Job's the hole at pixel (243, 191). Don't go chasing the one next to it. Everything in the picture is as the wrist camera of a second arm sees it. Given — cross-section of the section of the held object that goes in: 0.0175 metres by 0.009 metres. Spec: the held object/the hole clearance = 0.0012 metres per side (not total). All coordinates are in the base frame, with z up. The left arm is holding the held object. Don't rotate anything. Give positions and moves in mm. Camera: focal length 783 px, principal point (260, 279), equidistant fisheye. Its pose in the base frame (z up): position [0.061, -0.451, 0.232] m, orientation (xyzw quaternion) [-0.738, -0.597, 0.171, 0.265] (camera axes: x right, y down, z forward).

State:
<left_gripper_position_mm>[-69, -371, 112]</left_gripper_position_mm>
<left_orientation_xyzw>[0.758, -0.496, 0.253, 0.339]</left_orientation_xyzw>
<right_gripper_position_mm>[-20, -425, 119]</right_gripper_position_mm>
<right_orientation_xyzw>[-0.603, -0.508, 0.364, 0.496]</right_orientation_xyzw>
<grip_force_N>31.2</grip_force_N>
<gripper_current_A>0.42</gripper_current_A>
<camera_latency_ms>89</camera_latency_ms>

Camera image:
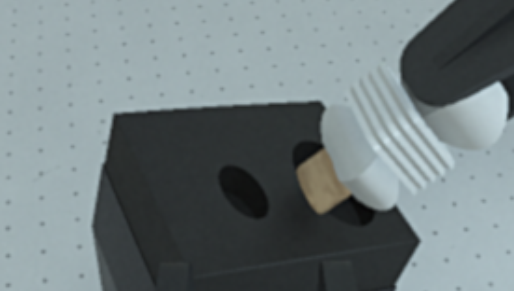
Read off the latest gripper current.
0.42 A

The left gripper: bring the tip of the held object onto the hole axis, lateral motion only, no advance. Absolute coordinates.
[-73, -386, 115]
